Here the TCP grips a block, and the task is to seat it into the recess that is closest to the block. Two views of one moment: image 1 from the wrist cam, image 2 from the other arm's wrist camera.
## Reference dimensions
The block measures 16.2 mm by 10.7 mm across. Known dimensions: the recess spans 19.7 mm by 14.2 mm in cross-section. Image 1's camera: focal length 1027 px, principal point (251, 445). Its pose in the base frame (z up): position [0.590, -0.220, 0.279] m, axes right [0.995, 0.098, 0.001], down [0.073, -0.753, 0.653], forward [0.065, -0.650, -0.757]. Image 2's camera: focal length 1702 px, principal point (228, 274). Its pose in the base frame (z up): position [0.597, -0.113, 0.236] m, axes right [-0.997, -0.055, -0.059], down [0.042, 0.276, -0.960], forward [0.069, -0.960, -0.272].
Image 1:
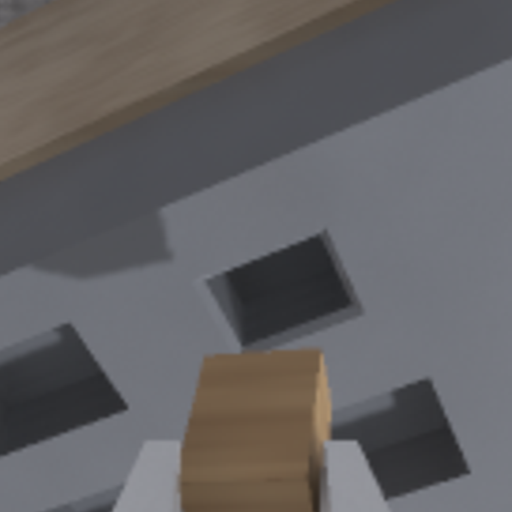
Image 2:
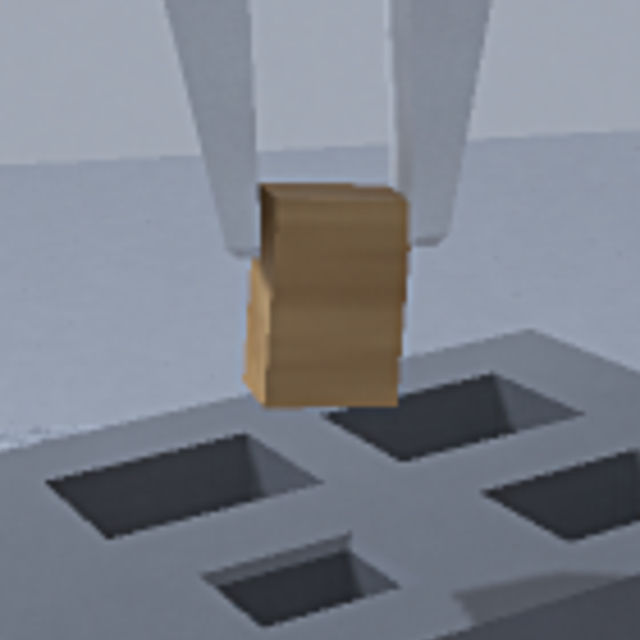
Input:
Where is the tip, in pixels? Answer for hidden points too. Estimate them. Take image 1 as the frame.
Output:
(268, 381)
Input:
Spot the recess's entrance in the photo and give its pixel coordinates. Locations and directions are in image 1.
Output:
(279, 297)
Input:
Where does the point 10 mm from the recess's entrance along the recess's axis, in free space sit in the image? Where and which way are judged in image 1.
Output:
(280, 333)
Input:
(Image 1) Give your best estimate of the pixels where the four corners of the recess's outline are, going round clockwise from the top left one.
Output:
(203, 285), (320, 238), (353, 310), (242, 352)
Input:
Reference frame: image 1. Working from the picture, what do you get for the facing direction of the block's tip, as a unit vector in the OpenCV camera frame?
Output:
[0.12, -0.68, 0.72]
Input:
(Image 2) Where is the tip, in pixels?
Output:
(318, 394)
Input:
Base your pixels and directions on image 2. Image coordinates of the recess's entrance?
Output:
(309, 578)
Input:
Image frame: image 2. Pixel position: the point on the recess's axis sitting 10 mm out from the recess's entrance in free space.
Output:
(305, 504)
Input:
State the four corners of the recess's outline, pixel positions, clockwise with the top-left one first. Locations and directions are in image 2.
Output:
(213, 576), (347, 539), (406, 579), (267, 620)
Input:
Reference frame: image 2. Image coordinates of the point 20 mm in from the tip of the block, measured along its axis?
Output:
(330, 231)
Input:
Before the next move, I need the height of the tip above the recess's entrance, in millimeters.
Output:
25.2 mm
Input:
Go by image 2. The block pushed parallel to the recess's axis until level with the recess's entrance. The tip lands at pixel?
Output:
(327, 585)
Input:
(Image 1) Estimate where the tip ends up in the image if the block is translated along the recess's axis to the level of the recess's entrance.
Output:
(266, 284)
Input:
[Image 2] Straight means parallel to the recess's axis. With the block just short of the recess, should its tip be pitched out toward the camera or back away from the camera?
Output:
Back away from the camera
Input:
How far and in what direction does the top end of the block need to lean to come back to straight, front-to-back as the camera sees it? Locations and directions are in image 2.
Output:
3° toward the camera
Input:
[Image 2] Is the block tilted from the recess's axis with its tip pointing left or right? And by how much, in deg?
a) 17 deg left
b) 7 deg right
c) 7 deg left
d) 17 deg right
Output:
c
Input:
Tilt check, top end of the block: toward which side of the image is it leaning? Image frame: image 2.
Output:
Right
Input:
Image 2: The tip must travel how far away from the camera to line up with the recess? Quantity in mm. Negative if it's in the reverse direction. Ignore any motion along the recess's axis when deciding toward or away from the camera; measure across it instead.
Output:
2.2
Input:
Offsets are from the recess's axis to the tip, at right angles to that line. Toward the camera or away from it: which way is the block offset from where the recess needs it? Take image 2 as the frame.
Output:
Toward
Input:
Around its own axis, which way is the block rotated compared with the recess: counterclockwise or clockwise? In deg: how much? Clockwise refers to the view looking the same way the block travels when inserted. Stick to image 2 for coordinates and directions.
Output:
clockwise, 15 deg
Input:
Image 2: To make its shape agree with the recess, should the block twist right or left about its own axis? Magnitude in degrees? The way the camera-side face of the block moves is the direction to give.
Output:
right, 15 deg
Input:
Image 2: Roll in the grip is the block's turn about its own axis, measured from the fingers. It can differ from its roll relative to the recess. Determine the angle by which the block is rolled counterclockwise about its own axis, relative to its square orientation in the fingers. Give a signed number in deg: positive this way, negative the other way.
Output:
10
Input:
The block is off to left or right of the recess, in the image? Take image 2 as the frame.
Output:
Right
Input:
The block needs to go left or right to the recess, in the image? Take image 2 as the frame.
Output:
Left
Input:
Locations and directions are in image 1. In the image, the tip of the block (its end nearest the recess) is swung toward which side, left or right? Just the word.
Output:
right
